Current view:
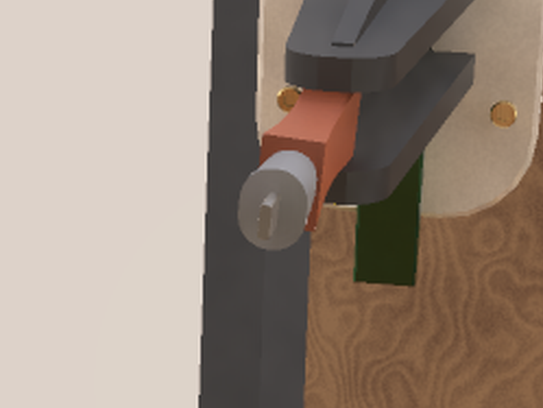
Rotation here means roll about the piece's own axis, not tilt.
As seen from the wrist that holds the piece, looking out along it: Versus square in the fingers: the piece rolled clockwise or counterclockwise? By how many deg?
5° counterclockwise
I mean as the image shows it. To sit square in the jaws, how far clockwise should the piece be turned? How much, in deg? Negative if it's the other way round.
-5
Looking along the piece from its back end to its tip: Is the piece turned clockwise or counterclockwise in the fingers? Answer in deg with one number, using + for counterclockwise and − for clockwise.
5
